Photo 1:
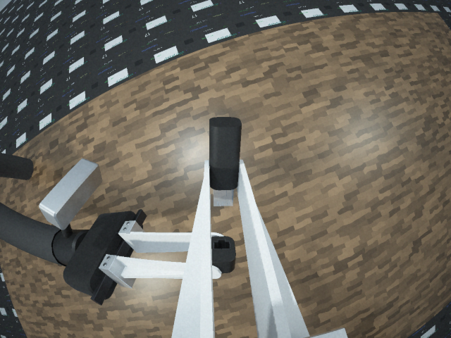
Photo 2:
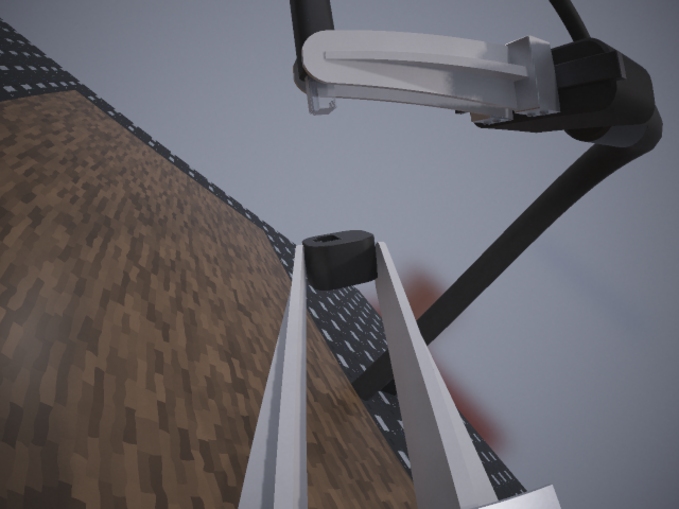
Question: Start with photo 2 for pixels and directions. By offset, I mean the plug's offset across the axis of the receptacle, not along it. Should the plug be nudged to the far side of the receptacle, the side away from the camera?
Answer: No
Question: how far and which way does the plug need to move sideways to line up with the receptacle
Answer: 5.0 mm left
